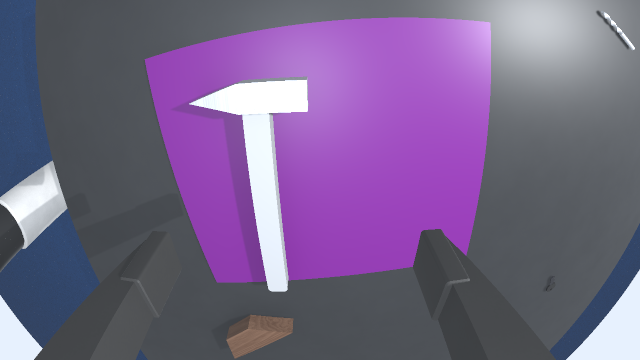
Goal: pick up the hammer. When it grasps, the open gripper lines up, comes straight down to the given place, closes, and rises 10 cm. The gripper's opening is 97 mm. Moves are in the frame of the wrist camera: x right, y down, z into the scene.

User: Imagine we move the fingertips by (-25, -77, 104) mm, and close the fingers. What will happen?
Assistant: It's held firmly, and lifts cleanly.

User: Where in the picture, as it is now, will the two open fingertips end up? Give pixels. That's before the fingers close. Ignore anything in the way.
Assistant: (211, 118) and (336, 114)

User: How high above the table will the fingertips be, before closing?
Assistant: 7 mm

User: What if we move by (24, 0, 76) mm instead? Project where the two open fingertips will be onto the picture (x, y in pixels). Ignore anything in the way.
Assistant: (265, 225) and (413, 221)

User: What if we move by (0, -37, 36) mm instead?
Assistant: (207, 164) and (394, 160)

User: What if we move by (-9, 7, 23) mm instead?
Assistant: (182, 252) and (381, 253)

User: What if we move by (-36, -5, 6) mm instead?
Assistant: (120, 230) and (326, 235)

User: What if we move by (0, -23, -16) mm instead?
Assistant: (152, 199) and (434, 195)

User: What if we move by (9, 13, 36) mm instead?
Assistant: (224, 259) and (408, 256)

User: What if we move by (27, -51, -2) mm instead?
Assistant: (236, 121) and (478, 122)

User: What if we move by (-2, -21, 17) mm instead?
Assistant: (187, 198) and (401, 196)
